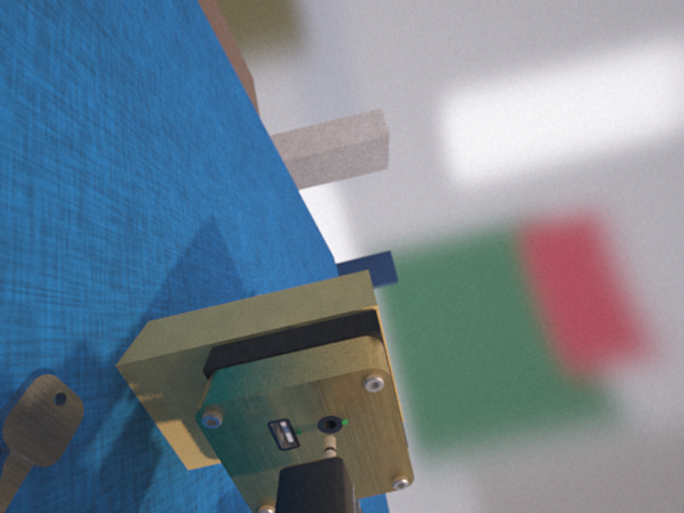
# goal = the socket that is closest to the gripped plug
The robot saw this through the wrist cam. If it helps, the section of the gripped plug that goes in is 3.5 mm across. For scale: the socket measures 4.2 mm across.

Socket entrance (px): (330, 424)
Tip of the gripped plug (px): (329, 438)
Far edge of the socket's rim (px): (330, 429)
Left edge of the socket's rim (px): (323, 425)
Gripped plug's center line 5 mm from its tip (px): (330, 453)
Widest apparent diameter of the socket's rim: 13 px
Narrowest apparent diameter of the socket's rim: 9 px
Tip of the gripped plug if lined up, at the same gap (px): (330, 438)
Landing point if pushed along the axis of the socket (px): (329, 424)
